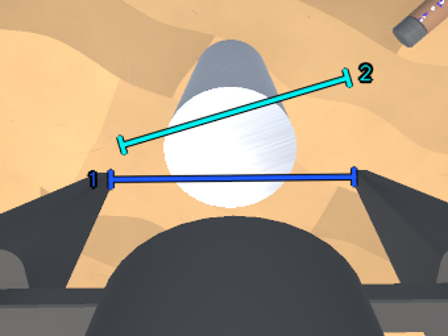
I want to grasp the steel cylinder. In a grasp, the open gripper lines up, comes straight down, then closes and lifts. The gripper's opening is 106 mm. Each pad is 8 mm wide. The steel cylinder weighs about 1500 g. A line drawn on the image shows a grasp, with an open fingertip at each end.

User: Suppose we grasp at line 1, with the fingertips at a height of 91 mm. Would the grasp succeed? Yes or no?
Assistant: No
